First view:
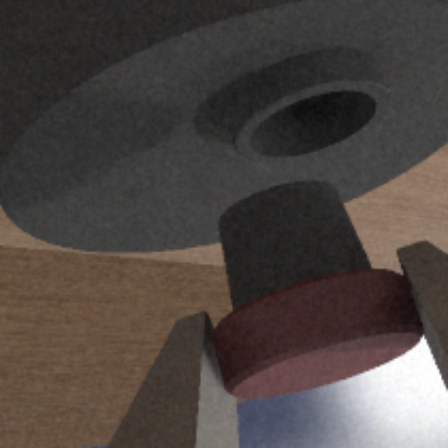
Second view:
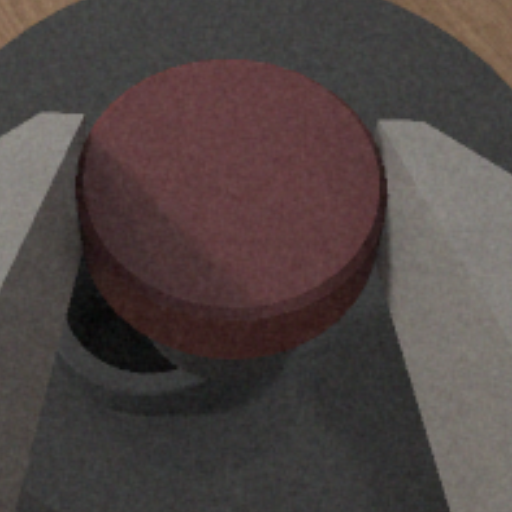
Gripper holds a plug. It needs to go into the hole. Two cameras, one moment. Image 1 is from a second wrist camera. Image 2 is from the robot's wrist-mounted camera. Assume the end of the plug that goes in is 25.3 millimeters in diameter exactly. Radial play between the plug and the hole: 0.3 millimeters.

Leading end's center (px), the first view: (277, 208)
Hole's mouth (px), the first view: (313, 125)
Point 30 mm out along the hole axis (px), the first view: (360, 266)
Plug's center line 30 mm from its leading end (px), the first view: (326, 366)
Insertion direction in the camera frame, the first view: [-0.26, -0.90, 0.34]
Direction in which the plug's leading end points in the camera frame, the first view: [-0.26, -0.90, 0.34]
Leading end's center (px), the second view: (225, 301)
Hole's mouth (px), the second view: (149, 292)
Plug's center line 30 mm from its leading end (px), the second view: (231, 175)
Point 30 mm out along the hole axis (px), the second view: (144, 182)
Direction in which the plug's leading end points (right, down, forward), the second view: [0.01, 0.63, 0.78]
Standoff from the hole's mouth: 0.0179 m
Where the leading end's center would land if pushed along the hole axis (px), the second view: (222, 360)
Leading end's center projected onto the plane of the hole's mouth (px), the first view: (250, 122)

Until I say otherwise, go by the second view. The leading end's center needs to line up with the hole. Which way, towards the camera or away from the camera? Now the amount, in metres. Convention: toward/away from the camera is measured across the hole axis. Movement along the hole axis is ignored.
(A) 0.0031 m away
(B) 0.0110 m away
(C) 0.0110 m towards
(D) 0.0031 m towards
B

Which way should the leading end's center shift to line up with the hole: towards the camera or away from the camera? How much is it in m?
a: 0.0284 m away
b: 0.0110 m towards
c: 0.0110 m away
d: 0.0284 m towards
c

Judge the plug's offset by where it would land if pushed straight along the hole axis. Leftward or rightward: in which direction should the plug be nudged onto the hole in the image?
Leftward

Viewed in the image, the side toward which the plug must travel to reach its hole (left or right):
Left

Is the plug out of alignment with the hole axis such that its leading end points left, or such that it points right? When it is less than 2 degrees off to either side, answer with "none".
none

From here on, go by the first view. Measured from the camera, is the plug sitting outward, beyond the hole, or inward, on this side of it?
Inward

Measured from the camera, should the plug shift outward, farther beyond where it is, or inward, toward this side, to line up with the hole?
Outward
